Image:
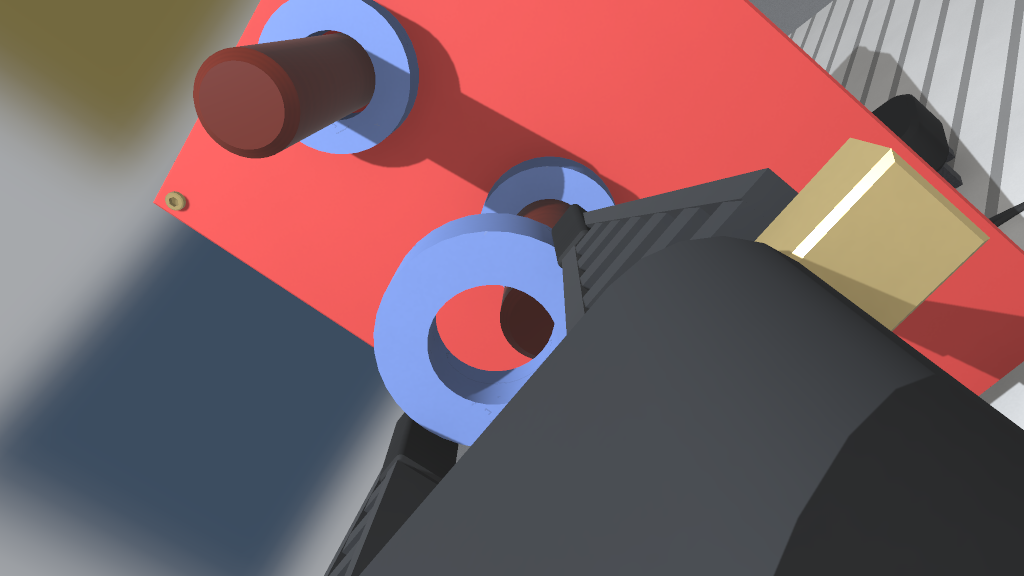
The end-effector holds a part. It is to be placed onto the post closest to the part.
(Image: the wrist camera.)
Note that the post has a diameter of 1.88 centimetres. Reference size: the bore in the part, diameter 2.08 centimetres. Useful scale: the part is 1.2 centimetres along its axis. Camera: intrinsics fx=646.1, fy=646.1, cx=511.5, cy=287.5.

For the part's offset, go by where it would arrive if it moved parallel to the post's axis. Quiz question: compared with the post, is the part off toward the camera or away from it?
Toward it
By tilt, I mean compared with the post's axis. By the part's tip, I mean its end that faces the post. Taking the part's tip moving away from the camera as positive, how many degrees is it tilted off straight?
4°
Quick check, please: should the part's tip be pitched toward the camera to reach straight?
Yes
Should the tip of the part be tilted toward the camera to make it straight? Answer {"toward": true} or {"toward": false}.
{"toward": true}
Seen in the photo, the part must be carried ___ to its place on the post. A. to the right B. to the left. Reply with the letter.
A
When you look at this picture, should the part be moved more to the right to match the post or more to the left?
right
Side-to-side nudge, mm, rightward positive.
9.7 mm
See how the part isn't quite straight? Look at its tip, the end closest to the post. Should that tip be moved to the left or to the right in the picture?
Right
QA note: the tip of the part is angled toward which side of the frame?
Left
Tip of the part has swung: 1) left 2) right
1
